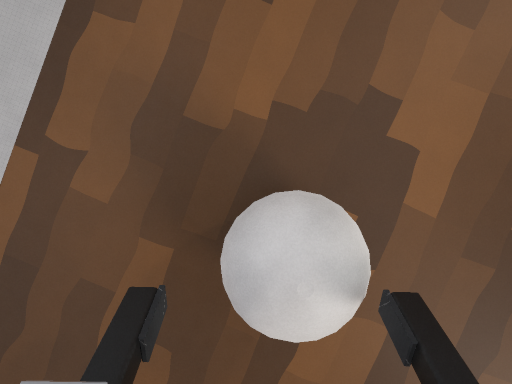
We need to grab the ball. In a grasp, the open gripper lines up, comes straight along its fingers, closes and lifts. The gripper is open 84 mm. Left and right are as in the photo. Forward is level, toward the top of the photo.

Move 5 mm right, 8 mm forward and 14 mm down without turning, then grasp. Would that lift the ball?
Yes.

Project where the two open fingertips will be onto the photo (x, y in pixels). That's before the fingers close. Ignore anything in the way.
(187, 264) and (379, 268)

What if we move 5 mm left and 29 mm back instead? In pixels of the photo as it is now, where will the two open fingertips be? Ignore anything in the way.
(154, 366) and (365, 369)

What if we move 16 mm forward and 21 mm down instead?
(178, 242) and (362, 246)
